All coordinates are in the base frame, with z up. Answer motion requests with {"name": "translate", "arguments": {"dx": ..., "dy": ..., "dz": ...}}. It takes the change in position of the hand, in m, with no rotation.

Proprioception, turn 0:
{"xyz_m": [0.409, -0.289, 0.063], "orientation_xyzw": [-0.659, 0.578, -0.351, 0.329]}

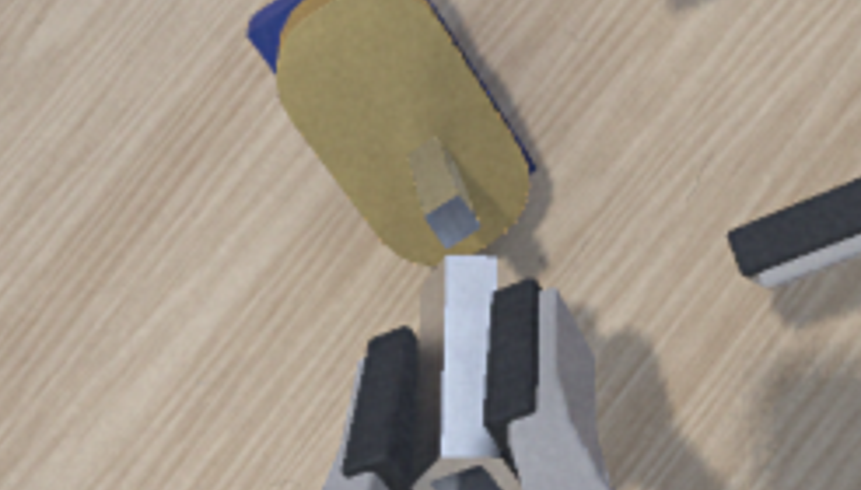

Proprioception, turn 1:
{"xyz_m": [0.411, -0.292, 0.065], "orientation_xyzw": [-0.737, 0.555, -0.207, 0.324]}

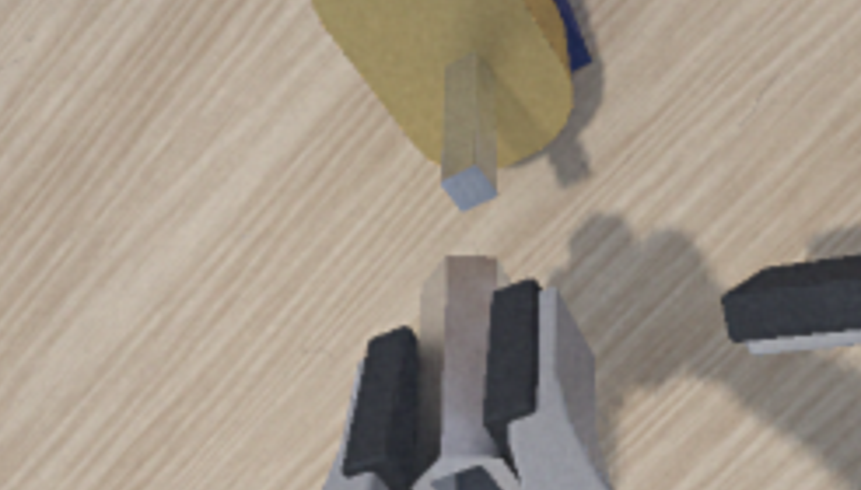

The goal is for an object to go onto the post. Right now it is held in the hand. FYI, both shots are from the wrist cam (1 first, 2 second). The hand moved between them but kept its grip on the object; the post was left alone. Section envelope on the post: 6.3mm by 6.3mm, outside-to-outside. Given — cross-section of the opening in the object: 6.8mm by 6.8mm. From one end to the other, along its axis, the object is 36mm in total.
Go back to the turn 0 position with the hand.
{"name": "translate", "arguments": {"dx": -0.002, "dy": 0.003, "dz": -0.002}}
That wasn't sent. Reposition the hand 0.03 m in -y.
{"name": "translate", "arguments": {"dx": 0.000, "dy": -0.030, "dz": 0.000}}
